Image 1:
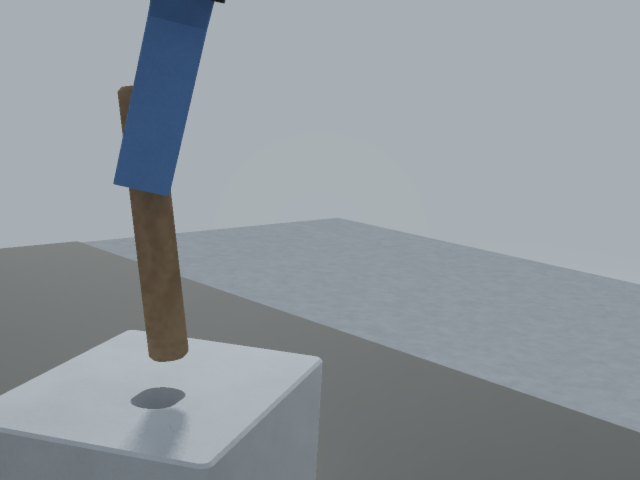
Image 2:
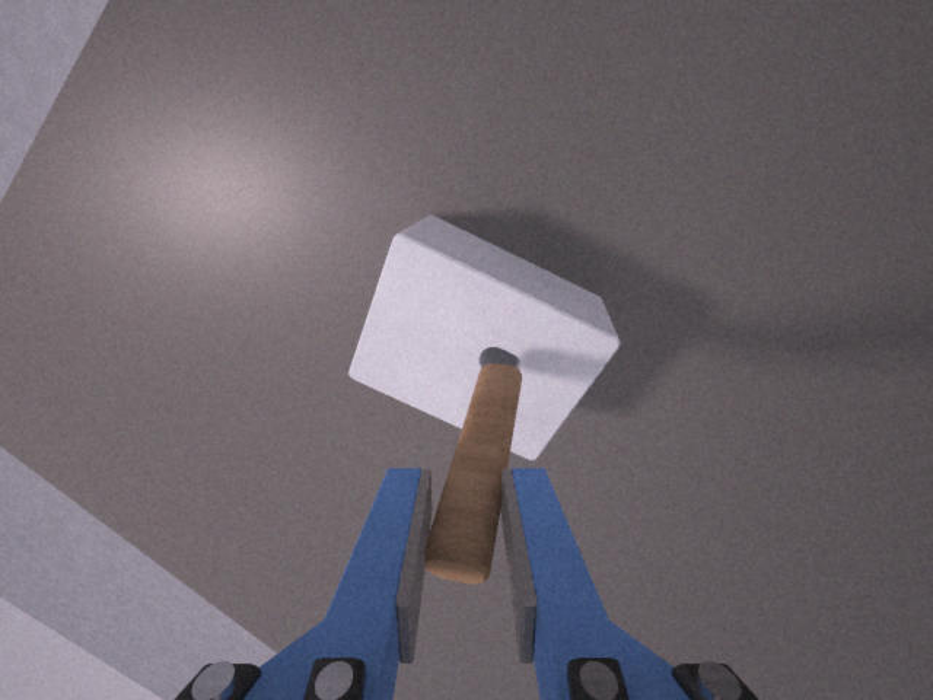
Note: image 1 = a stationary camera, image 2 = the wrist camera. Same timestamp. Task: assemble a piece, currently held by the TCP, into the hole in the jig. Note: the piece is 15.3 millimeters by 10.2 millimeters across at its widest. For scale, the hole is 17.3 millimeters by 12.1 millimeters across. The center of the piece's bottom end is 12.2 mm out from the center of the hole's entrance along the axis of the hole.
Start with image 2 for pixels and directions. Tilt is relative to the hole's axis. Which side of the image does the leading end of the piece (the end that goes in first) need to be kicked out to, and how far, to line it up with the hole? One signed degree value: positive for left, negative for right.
2°
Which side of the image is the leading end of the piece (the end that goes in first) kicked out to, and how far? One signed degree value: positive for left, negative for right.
-2°
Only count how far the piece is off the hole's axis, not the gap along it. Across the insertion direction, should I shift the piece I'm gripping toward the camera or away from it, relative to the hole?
I should shift it away from the camera.
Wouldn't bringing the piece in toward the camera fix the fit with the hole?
No
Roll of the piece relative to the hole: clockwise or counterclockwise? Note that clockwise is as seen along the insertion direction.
Counterclockwise
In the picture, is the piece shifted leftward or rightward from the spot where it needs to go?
It's shifted rightward.
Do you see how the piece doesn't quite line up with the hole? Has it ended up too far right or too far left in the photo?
It's ended up too far right.
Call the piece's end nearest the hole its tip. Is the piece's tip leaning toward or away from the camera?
It's leaning toward the camera.
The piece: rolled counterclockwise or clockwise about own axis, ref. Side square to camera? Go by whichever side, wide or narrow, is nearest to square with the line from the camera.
Counterclockwise
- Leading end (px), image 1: (169, 355)
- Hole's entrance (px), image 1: (158, 397)
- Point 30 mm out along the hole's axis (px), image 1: (161, 287)
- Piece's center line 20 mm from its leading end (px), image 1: (160, 280)
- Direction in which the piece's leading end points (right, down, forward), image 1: [0.09, 0.99, 0.14]
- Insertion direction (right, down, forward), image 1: [-0.06, 0.98, 0.18]
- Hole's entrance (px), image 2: (500, 363)
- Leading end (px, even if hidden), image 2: (501, 373)
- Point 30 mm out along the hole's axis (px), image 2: (492, 408)
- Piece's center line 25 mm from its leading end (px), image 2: (489, 423)
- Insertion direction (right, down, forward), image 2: [0.16, -0.45, 0.88]
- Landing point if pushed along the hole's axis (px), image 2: (503, 358)
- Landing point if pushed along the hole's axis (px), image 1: (168, 399)
